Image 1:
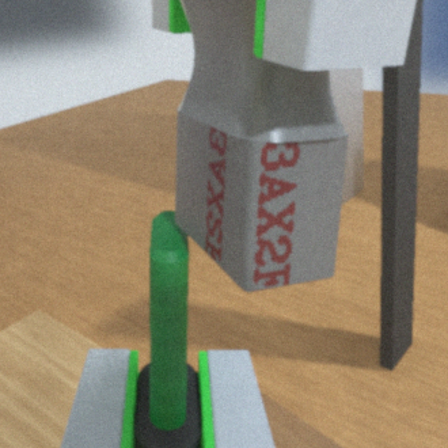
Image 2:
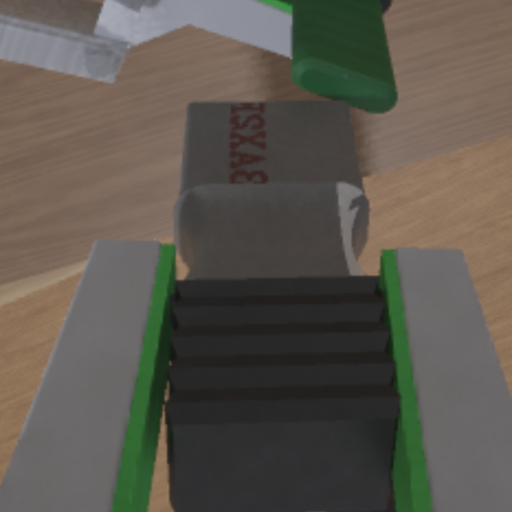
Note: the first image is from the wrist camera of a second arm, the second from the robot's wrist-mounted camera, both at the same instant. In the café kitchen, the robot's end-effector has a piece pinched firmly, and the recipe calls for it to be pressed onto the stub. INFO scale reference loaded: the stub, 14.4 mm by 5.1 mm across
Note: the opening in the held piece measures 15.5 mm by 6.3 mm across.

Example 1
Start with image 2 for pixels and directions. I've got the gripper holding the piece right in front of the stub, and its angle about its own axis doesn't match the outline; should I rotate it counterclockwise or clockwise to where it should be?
Rotate it 20.4° clockwise.
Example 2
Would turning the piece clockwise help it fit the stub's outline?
Yes.
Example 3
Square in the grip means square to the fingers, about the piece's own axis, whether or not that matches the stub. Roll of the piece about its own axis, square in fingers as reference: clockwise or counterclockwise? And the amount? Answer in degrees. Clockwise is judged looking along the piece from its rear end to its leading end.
Clockwise, 0.1°
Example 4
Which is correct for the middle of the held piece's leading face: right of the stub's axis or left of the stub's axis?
Left
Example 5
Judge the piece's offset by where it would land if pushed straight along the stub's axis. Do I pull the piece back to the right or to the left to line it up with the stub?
right
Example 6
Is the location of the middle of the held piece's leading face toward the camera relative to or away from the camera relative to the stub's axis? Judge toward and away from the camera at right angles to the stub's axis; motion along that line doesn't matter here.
Away
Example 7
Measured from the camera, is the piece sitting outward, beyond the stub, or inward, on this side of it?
Outward
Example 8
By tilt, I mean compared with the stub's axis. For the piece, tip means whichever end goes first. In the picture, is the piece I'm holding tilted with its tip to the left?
Yes
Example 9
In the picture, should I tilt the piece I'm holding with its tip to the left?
No
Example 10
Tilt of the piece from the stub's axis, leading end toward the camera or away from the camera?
Toward
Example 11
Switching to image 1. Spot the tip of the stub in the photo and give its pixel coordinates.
[169, 229]
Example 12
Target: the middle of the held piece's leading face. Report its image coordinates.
[245, 247]
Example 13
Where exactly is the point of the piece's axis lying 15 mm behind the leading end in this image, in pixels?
[252, 126]
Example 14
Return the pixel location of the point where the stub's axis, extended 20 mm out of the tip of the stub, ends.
[170, 82]
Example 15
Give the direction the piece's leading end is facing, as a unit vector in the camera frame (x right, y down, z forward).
[-0.01, 0.97, 0.25]
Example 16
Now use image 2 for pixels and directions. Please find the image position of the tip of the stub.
[345, 91]
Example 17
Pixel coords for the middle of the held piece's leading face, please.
[267, 135]
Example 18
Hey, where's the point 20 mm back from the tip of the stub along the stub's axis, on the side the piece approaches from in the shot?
[355, 199]
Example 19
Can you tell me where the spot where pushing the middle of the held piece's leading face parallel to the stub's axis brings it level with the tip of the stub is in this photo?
[267, 129]
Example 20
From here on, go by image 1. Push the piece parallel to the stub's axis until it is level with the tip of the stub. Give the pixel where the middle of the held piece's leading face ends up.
[245, 255]
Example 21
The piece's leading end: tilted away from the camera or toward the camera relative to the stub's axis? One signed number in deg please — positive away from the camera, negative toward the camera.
-3.9
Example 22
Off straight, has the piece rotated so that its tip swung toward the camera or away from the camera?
Toward the camera
